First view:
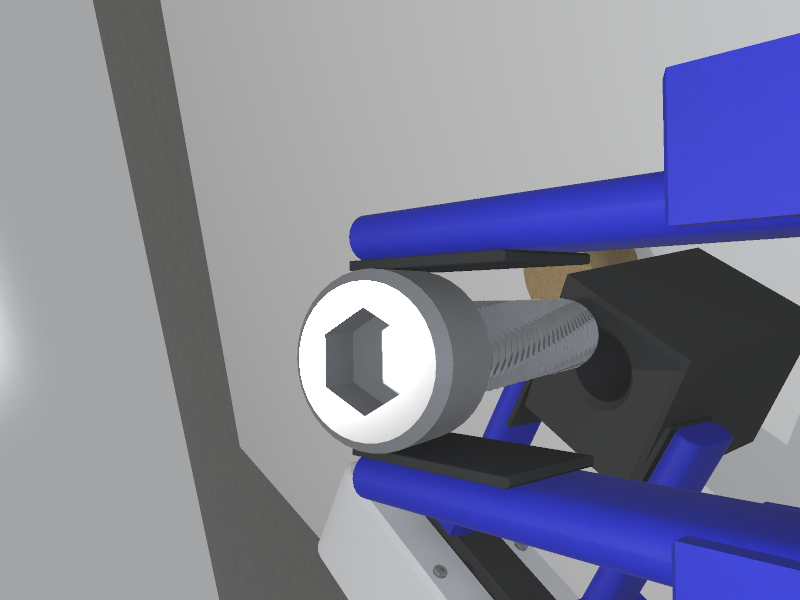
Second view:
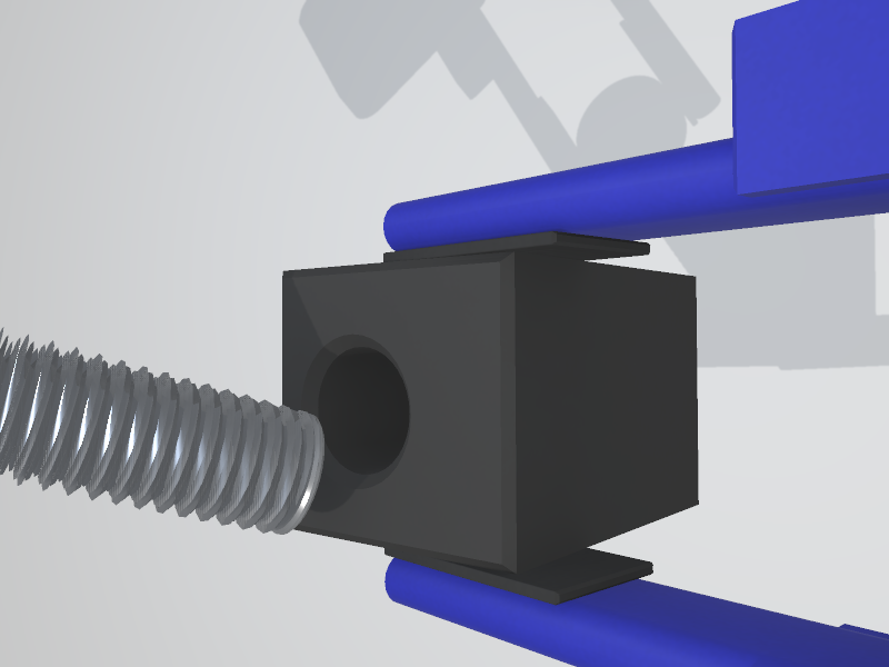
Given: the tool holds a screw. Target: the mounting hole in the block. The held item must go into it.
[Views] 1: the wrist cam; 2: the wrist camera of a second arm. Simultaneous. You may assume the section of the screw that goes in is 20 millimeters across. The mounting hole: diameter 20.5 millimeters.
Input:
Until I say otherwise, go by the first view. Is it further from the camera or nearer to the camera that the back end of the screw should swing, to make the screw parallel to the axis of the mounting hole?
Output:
Further
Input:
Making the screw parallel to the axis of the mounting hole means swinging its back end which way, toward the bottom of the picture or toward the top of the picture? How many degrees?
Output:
Down, 1°
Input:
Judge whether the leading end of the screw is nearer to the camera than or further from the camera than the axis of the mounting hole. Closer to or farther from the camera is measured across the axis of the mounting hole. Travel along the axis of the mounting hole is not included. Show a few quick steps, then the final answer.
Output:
The first view: tip at x=565, y=333, mounting hole at x=597, y=367
The second view: tip at x=297, y=473, mounting hole at x=352, y=411
Let g be the gap along the axis, d the offset away from the first view's camera, and s the offset downward in the first view
s ≈ -11.5 mm
In the first view it looks 5.2 mm out along the axis: 0.69 g + 0.72 d + 0.03 s = 5.2
In the second view it looks 9.4 mm out along the axis: 0.71 g - 0.45 d - 0.54 s = 9.4
Solving: g = 5.8 mm, d = 2.1 mm
So: Further
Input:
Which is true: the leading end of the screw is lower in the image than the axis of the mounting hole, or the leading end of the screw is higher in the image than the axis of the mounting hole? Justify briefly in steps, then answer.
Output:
Tip at x=565, y=333, mounting hole at x=597, y=367
Gap along the axis ≈ 5.8 mm
Pushed straight in, it lands at x=579, y=330
Its miss has a component of 41.1 px toward the top of the picture
Scale that way ≈ 3.57 px/mm
Offset = 41.1 / 3.57 = 11.5 mm
So: Higher
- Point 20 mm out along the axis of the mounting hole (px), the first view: x=546, y=383
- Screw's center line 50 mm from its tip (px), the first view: x=493, y=343
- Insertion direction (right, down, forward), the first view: [0.81, -0.15, 0.56]
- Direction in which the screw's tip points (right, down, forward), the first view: [0.51, 0.00, 0.86]
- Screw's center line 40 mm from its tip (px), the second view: x=29, y=410
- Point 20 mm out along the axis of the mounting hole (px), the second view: x=251, y=421
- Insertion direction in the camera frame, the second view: [0.63, 0.01, 0.78]
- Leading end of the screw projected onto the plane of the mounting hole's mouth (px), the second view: x=324, y=469
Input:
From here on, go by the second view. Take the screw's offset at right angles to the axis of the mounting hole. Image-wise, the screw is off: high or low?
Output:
Low
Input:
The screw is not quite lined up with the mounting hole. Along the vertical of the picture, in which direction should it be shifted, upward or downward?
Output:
Upward
